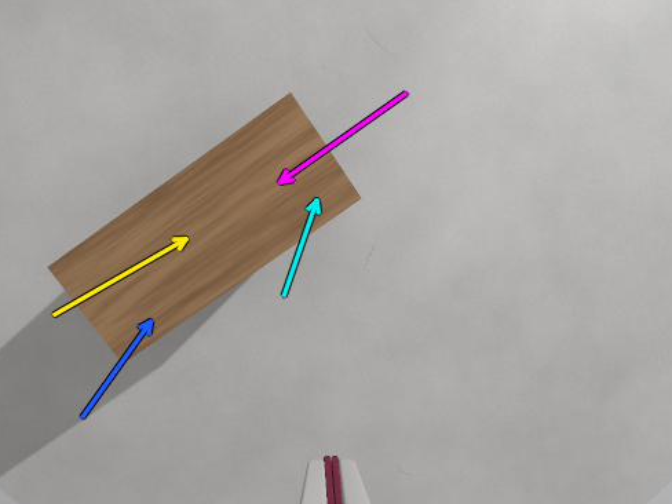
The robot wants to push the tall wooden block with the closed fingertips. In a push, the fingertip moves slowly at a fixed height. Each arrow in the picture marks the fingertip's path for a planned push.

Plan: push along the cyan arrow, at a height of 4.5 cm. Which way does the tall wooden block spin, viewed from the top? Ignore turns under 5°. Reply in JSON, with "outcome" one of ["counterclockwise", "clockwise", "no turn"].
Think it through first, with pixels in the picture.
The push goes from [284, 295] to [316, 200].
In the picture, it goes mostly up.
The center of mass is at [218, 222]. Projected to the push's height, it's at [214, 225].
The push's line passes right of the center of mass.
Pushing up, right of the center of mass, turns it counterclockwise.
Answer: {"outcome": "counterclockwise"}
